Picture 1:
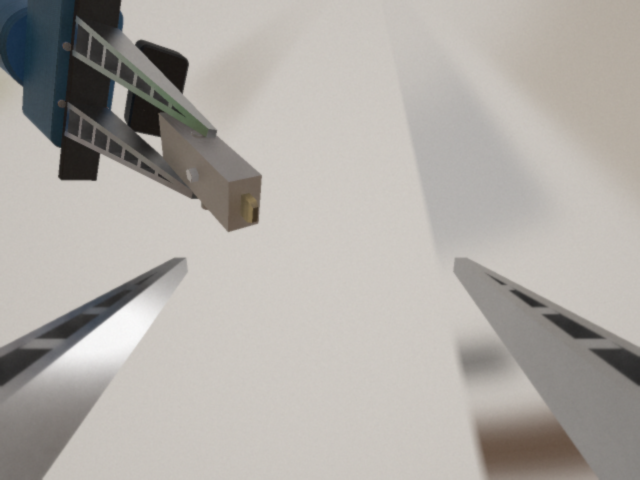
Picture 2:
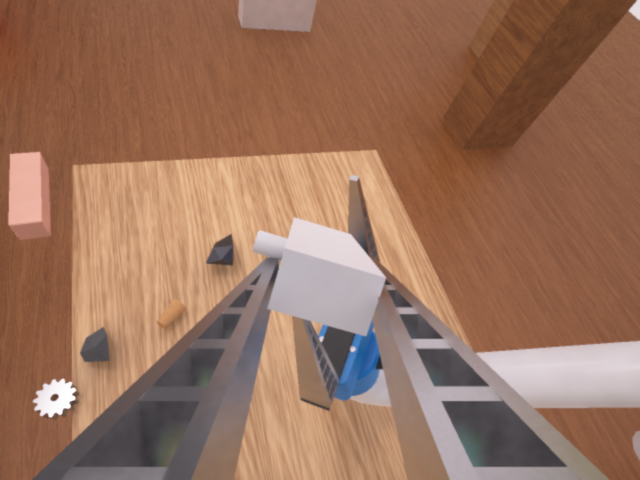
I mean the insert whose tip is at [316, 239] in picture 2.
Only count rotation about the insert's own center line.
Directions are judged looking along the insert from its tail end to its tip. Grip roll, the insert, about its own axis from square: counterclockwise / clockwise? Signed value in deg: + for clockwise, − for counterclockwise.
+17
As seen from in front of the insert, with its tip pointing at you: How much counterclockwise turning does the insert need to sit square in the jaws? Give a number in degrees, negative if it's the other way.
-17
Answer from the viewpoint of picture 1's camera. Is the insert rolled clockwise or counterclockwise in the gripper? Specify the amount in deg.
17° counterclockwise
